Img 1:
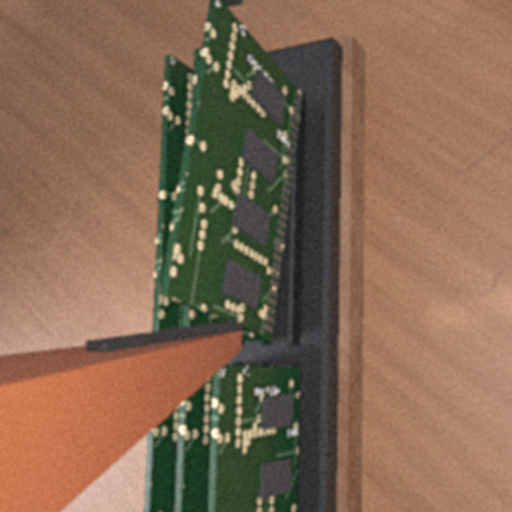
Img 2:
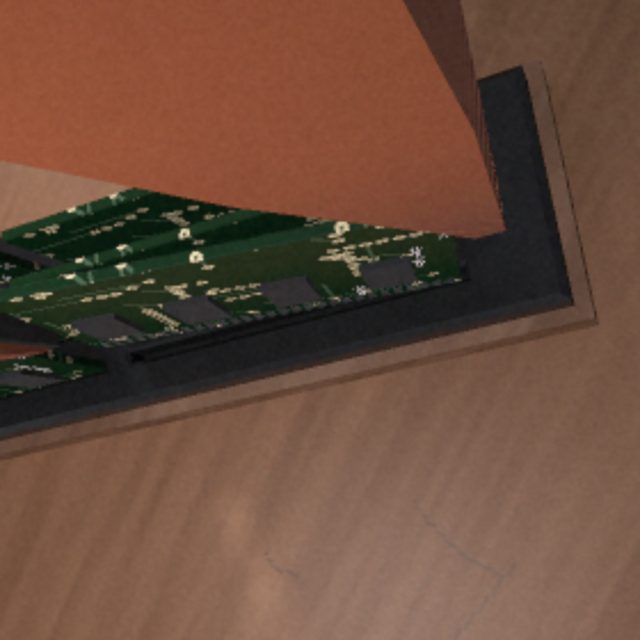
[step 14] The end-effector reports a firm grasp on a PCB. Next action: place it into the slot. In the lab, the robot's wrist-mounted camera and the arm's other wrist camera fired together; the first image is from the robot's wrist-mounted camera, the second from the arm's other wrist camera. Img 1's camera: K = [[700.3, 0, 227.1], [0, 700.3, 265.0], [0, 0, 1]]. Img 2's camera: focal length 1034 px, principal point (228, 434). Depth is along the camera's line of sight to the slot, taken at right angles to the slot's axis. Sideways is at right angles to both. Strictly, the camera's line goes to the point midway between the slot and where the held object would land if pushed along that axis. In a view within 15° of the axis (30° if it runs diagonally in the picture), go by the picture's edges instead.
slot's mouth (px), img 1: (297, 217)
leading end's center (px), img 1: (285, 211)
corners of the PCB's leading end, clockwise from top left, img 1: (296, 98), (302, 98), (272, 334), (265, 334)
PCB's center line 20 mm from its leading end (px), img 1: (243, 178)
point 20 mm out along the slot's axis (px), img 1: (257, 199)
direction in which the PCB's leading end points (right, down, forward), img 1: [0.50, 0.28, 0.82]
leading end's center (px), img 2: (272, 311)
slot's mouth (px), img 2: (286, 317)
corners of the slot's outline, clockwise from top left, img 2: (131, 351), (460, 265), (463, 278), (133, 362)
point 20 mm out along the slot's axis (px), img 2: (239, 299)
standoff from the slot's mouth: 6.6 mm
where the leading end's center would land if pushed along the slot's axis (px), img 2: (286, 317)
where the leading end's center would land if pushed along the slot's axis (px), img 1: (297, 216)
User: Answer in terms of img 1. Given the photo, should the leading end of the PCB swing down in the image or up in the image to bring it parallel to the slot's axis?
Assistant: up
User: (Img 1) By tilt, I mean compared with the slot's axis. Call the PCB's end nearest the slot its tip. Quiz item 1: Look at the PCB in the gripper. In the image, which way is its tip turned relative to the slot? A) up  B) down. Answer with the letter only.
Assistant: B
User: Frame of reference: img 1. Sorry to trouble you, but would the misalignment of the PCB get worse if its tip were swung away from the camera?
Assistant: No
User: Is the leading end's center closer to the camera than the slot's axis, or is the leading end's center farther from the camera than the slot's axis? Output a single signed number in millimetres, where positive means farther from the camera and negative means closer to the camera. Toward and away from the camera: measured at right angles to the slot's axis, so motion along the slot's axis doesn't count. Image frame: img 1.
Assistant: 0.0
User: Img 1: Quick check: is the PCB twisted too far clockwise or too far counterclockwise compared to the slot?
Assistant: clockwise
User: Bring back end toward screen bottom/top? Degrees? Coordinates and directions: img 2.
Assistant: Toward screen bottom, 5°
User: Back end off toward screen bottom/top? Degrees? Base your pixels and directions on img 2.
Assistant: Toward screen top, 5°
